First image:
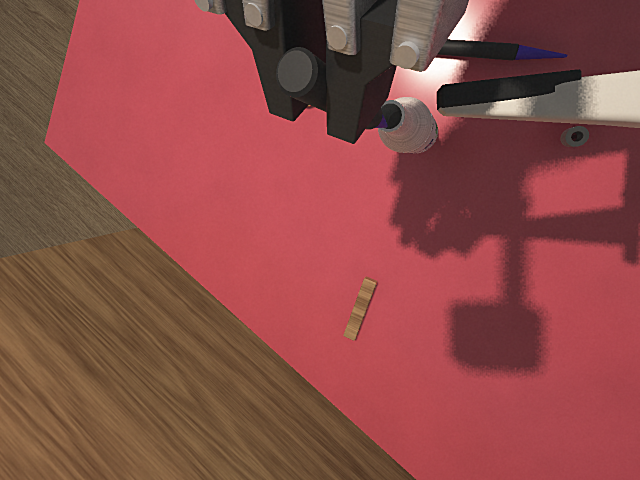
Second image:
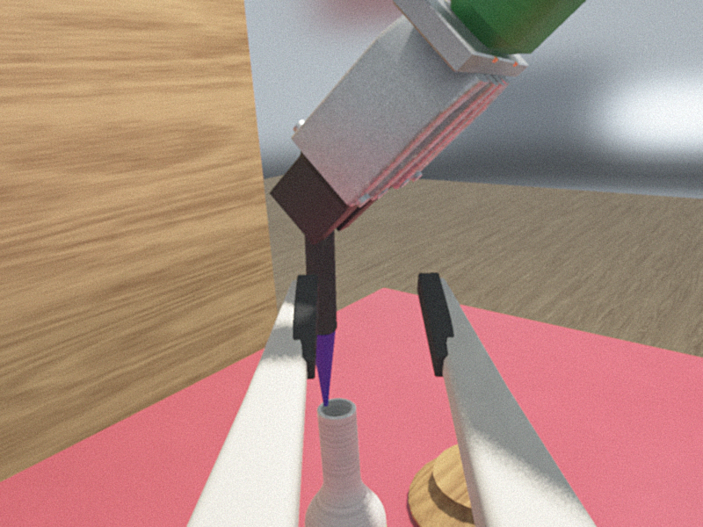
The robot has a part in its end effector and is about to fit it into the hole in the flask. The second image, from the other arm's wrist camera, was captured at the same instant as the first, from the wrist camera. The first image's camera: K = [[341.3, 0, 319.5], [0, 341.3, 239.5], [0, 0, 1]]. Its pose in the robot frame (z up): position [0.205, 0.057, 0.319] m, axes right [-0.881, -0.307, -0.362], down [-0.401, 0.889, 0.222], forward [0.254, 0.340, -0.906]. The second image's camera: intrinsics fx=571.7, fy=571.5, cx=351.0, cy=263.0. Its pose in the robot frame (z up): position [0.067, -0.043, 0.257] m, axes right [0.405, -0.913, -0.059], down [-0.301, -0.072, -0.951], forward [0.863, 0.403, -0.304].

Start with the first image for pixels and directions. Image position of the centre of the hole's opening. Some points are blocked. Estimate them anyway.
(389, 116)

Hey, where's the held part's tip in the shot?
(385, 125)

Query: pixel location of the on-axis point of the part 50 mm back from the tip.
(358, 109)

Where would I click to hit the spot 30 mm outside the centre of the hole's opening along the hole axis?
(377, 108)

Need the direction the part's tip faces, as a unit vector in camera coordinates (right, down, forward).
[0.38, -0.18, 0.91]

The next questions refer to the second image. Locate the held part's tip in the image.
(325, 405)

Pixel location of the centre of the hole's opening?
(336, 407)

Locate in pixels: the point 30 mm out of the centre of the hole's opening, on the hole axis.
(331, 338)

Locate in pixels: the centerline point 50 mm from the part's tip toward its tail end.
(321, 287)

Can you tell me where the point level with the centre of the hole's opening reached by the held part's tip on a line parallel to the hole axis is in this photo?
(325, 405)

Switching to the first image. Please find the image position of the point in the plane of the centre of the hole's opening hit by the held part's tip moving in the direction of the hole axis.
(385, 125)

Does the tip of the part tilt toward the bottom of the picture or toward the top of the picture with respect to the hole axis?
down

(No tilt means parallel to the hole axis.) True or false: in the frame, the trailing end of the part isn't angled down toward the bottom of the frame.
True

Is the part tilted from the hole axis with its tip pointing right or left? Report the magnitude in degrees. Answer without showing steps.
right, 1°

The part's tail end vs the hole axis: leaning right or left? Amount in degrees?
left, 1°

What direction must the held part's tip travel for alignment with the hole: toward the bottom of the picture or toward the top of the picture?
up

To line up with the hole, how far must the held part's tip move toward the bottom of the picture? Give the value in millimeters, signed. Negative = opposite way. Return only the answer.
-4.5

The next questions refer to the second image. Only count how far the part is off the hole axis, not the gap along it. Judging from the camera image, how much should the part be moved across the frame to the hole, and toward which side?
4.2 mm toward the right

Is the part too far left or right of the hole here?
left
